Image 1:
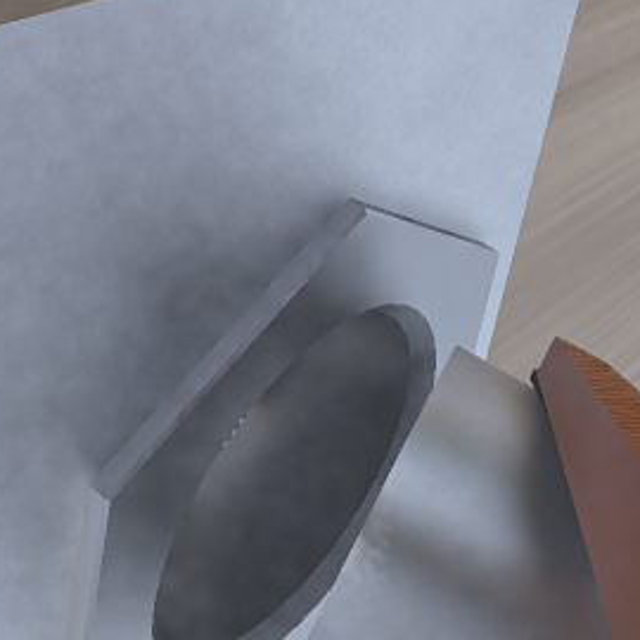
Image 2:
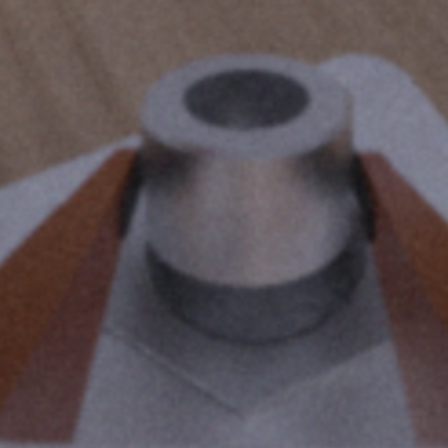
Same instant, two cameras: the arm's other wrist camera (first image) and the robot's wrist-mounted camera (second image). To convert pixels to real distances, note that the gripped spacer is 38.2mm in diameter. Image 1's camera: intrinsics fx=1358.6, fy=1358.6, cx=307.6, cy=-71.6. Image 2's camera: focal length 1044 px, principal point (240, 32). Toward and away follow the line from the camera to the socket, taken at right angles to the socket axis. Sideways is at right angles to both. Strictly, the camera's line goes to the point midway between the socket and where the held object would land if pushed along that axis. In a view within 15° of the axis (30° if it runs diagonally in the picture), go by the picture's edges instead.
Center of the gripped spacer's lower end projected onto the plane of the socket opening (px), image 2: (249, 241)
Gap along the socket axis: 7 mm
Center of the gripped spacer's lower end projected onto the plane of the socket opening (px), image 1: (316, 479)
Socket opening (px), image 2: (256, 243)
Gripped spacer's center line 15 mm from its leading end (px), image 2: (247, 152)
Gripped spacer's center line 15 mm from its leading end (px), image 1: (505, 604)
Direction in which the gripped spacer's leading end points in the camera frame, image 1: [-0.87, -0.43, 0.24]

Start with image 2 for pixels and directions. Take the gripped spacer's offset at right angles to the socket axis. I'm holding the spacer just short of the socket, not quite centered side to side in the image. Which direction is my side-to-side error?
Leftward.

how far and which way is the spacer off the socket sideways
1 mm left
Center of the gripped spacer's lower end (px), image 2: (248, 221)
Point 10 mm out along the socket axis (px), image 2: (255, 214)
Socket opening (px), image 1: (307, 492)
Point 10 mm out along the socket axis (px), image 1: (383, 552)
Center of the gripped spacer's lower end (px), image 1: (368, 521)

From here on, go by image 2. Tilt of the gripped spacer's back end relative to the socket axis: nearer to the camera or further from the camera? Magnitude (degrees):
Further, 21.0°

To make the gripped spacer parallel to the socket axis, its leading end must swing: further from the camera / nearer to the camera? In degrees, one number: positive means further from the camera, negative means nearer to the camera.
21.0

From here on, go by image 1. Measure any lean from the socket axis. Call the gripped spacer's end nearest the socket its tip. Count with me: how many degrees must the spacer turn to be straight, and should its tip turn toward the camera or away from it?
20.0 degrees, away from the camera.

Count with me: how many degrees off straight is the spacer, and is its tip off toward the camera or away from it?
20.0 degrees, toward the camera.

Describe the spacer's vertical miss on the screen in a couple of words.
Too far up
